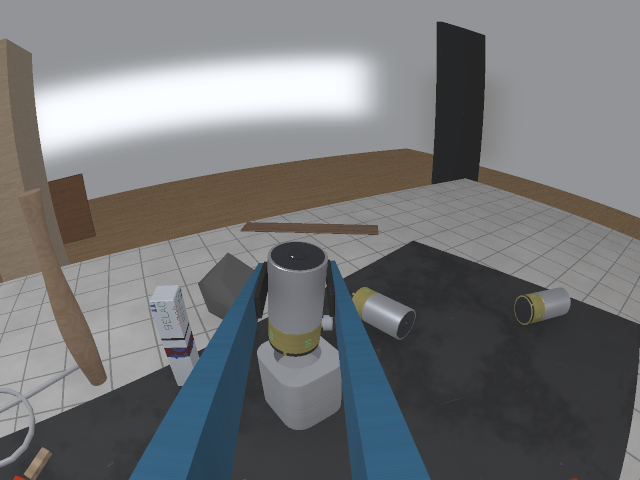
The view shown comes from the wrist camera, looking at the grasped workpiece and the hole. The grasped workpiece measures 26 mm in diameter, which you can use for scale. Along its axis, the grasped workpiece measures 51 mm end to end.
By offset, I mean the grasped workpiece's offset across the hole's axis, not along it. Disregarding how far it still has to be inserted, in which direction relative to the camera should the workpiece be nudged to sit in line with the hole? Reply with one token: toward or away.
away
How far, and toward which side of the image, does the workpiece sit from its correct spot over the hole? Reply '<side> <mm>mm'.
left 1.2mm
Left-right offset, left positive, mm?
1.2 mm
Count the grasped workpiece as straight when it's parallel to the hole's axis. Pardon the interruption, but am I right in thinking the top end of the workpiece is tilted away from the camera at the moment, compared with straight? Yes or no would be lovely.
No
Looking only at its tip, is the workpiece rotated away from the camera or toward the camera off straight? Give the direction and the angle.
Away from the camera, 5°
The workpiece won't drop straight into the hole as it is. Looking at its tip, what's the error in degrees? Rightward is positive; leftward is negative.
-5°
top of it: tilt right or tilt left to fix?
left
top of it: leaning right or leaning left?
right
